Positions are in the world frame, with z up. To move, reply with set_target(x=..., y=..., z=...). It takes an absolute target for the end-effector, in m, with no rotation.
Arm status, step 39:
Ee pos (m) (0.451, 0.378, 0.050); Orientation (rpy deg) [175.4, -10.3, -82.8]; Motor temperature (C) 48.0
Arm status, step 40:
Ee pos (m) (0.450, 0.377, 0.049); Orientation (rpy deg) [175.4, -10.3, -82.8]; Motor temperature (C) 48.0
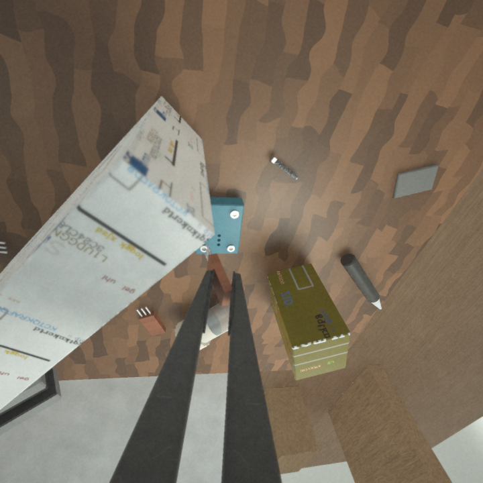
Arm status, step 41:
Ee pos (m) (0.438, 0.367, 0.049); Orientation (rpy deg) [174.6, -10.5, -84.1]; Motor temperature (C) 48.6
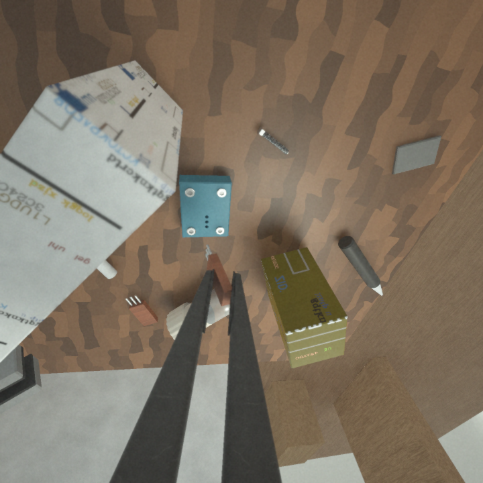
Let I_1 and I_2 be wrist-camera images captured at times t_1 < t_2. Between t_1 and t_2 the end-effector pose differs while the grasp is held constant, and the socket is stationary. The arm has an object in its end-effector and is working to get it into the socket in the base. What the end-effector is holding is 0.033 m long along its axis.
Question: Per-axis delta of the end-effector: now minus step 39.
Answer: (-0.013, -0.011, -0.001)

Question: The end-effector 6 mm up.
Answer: set_target(x=0.438, y=0.367, z=0.055)

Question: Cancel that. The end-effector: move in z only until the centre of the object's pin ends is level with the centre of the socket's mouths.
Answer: set_target(x=0.438, y=0.367, z=0.030)
